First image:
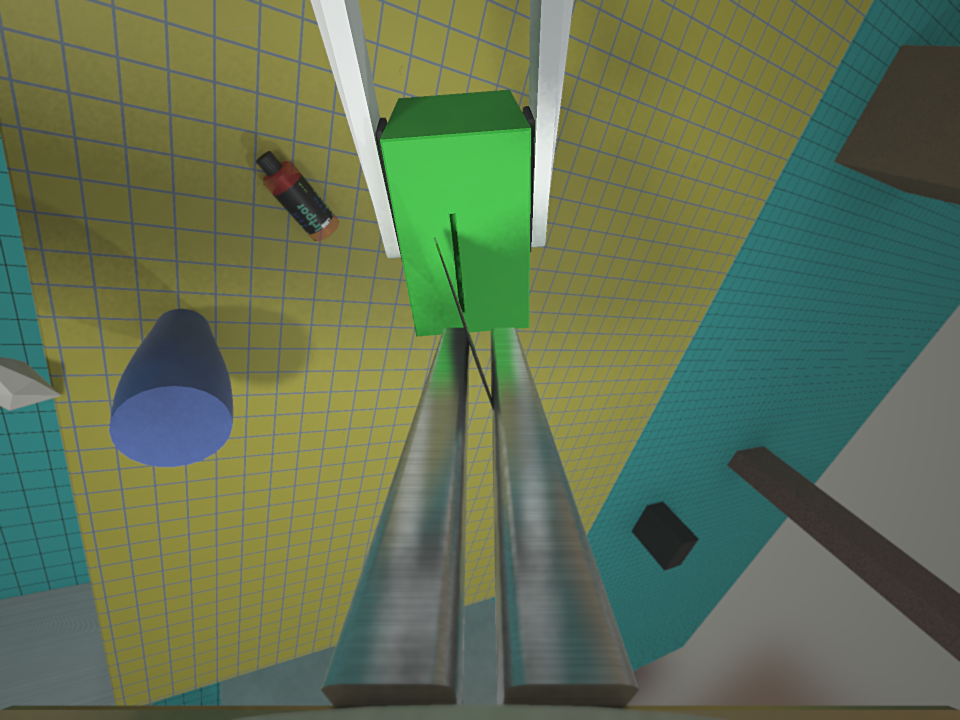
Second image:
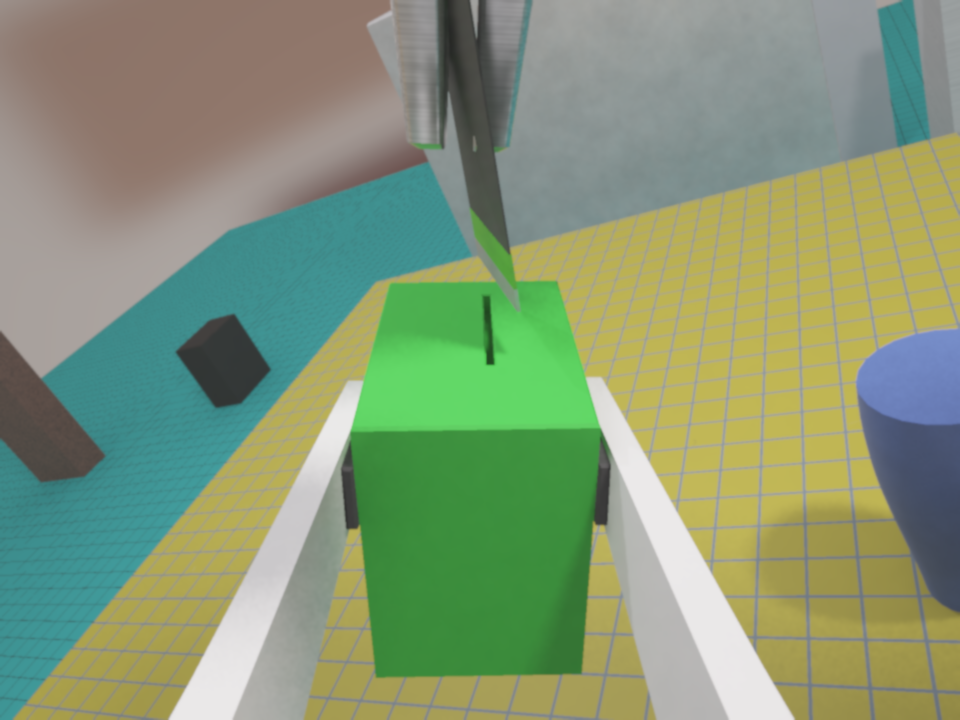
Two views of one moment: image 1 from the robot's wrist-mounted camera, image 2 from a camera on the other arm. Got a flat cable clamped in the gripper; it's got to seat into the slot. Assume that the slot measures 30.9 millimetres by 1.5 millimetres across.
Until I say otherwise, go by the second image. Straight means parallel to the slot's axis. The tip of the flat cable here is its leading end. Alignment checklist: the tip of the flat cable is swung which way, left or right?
right

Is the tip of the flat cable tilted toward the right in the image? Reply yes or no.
yes

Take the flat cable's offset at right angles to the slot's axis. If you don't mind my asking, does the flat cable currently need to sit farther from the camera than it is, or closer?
closer

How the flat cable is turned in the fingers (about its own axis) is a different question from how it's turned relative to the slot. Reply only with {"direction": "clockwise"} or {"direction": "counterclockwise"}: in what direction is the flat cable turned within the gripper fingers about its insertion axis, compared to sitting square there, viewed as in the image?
{"direction": "counterclockwise"}

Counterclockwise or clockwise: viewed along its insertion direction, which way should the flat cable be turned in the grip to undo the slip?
It should be turned clockwise in the grip.

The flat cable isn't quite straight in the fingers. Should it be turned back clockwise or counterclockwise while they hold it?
It should be turned back clockwise, 16 degrees.

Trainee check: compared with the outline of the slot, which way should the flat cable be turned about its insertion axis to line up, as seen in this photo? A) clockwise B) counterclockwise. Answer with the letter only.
A

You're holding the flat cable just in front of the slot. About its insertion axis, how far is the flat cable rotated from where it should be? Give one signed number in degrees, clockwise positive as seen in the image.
-12°

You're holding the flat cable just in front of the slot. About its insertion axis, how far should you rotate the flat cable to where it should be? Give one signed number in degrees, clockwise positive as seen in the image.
+12°

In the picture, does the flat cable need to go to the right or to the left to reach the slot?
It needs to go to the left.
